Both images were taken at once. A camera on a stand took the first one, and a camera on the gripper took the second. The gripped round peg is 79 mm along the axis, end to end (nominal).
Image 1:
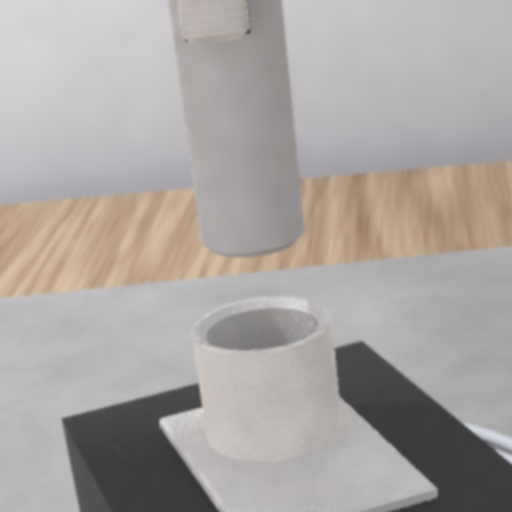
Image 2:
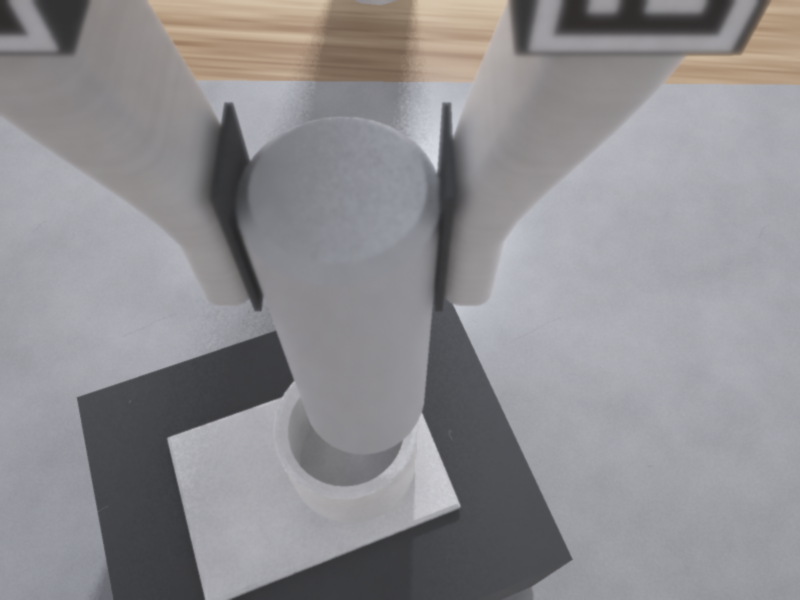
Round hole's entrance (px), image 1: [261, 323]
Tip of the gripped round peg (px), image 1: [253, 241]
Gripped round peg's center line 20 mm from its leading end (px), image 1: [244, 166]
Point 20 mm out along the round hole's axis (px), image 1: [252, 250]
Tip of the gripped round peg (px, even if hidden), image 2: [364, 398]
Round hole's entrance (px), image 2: [345, 425]
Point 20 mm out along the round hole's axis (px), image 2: [339, 398]
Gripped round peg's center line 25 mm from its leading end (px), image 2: [359, 354]
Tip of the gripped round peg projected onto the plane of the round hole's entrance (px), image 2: [368, 426]
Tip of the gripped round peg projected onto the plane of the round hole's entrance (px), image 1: [262, 314]
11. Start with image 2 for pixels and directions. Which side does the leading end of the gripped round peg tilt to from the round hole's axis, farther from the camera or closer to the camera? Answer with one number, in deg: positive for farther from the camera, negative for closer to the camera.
0
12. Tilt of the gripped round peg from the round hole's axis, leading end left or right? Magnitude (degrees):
0°
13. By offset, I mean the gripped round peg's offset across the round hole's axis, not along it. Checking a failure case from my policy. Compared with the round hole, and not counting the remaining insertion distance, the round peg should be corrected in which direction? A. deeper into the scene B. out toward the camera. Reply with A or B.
A
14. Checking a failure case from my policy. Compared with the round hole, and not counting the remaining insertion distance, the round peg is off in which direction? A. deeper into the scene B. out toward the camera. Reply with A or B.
B
